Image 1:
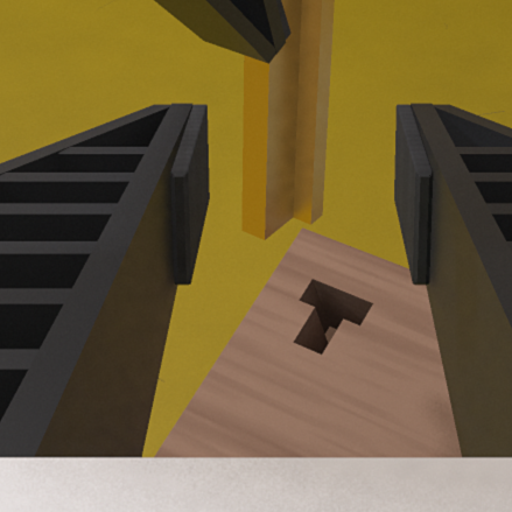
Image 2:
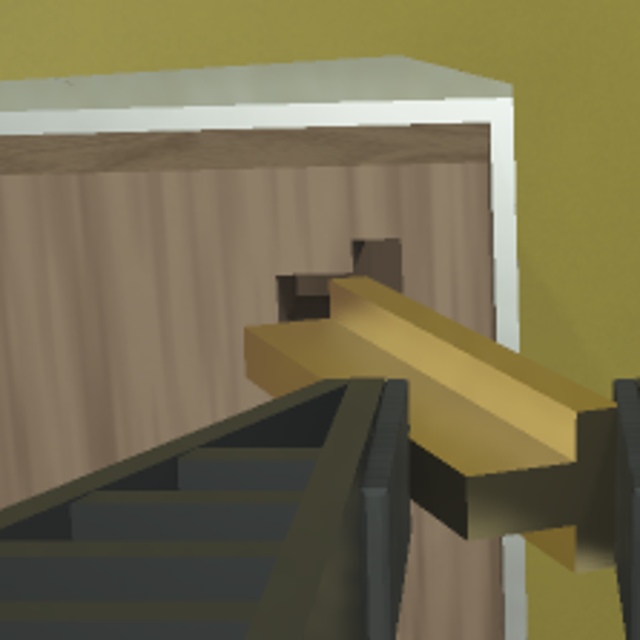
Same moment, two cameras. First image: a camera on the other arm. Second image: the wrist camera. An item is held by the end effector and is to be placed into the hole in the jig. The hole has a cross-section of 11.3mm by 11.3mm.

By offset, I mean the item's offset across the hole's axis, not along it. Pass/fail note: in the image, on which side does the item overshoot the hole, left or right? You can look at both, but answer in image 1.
Left

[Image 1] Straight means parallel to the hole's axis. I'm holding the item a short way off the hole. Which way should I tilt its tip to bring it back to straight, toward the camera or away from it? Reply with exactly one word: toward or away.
away

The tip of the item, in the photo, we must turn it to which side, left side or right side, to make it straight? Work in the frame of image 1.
right

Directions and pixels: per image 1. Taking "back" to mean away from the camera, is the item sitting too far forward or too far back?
too far back

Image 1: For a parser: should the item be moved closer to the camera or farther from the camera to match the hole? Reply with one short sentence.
It should be moved closer to the camera.

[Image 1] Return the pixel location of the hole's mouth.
[325, 319]

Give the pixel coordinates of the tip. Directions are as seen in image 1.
[273, 219]

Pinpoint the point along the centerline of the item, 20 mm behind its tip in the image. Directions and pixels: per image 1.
[277, 93]

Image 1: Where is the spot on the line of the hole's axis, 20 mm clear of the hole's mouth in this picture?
[300, 250]

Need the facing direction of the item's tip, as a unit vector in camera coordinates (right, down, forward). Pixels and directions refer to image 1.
[-0.04, 0.85, 0.53]

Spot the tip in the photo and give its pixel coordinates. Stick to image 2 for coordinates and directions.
[306, 345]

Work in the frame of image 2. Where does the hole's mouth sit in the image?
[340, 302]

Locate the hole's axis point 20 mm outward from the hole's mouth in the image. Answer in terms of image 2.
[320, 356]

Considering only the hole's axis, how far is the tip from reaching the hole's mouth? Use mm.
27 mm

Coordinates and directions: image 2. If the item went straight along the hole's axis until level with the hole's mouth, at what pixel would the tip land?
[336, 274]

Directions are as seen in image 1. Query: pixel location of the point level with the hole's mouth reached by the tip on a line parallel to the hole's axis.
[310, 314]
